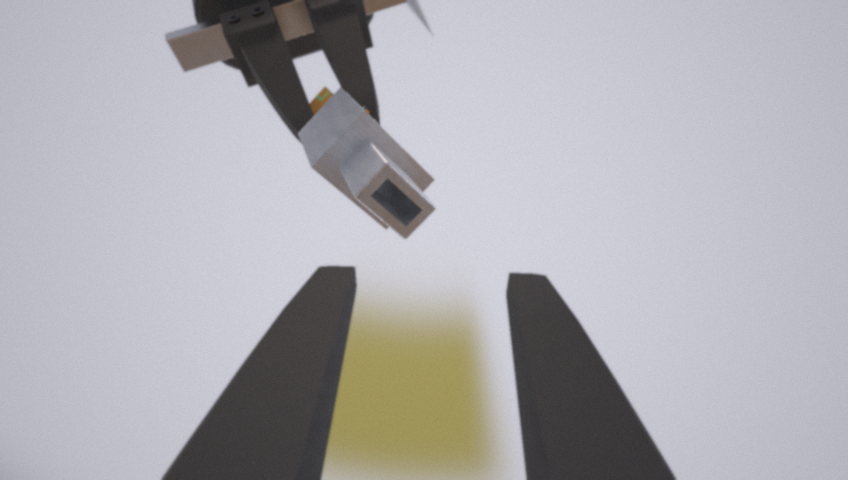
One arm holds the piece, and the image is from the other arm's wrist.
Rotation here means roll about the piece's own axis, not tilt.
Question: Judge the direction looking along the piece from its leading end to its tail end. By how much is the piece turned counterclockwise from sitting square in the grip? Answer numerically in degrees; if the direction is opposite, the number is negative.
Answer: 27.8
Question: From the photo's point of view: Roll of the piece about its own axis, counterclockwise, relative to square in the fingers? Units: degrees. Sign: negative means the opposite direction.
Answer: 27.8
